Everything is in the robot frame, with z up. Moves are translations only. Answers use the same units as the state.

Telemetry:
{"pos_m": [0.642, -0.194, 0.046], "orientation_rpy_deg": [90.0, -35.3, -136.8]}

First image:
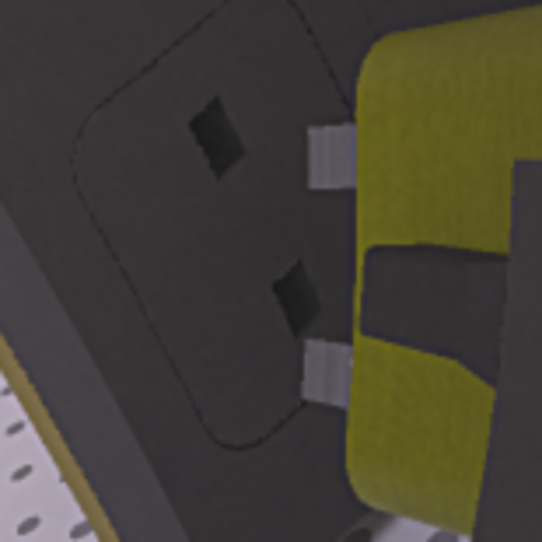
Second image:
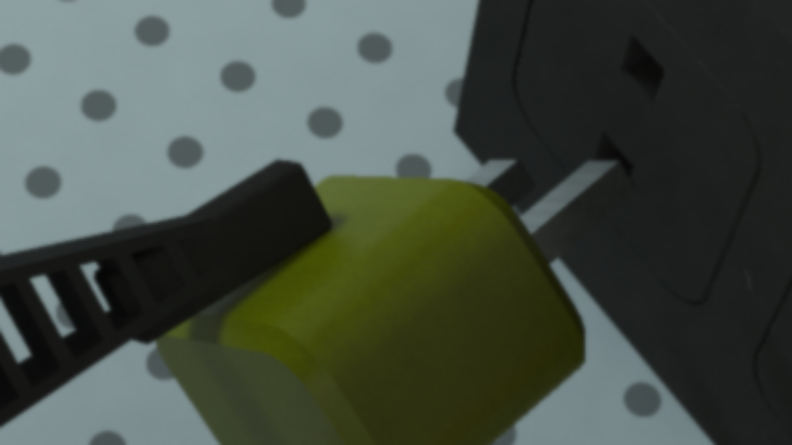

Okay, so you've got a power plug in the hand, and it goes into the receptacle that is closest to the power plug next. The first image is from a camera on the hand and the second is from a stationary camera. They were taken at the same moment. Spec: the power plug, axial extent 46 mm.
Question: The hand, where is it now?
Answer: [0.642, -0.194, 0.046]
